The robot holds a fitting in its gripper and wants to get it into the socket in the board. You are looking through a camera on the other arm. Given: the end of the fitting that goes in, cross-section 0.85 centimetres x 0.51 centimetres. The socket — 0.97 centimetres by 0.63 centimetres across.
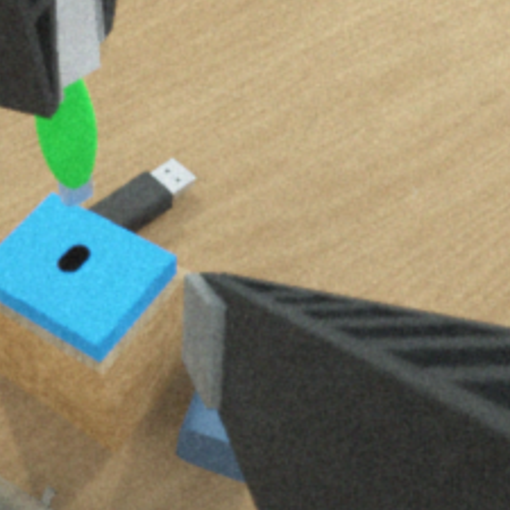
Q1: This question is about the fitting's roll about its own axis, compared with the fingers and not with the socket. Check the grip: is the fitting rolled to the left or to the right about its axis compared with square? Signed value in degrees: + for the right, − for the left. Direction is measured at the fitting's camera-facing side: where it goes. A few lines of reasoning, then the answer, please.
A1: Across its leading end, its midline runs from (64, 204) to (91, 187)
Square in the fingers, that would run from (70, 207) to (85, 183)
So it's rolled about 28° to the left
Answer: -28
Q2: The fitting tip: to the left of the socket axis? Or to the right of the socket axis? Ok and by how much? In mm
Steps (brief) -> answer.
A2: Leading end at (77, 195), socket at (73, 258)
Gap along the axis ≈ 21.7 mm
Pushed straight in, it lands at (88, 255)
Its miss has a component of 14.3 px to the right
Scale that way ≈ 3.94 px/mm
Offset = 14.3 / 3.94 = 3.6 mm
Answer: 3.6 mm right
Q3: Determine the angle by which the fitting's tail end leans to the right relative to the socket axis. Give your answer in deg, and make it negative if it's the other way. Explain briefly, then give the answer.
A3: Leading end at (77, 195)
20 mm back along its center line: (66, 127)
If it were straight, that would be at (66, 127)
The difference has a component of 0.0 px to the left
At about 4.82 px/mm, that's 0.0 / 4.82 = 0.0 mm
Its tail end leans asin(0.0 / 20) = 0° that way
Answer: 0
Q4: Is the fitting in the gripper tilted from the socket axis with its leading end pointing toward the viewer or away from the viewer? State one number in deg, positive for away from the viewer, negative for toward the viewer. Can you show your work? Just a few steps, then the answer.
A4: If it were straight, the fitting would be seen about 44° from end-on
It's seen about 44° from end-on
Its tail end leans 44 - 44 = 0°
Answer: 0
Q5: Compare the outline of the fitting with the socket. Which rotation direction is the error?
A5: Clockwise
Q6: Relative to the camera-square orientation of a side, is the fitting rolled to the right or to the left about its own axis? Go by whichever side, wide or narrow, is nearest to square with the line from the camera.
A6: right
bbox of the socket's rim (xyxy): [57, 244, 90, 272]
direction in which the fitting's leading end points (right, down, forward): [0.09, 0.55, 0.83]
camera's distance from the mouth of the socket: 19.0 cm
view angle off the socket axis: 40 degrees
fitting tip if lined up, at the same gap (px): (62, 198)
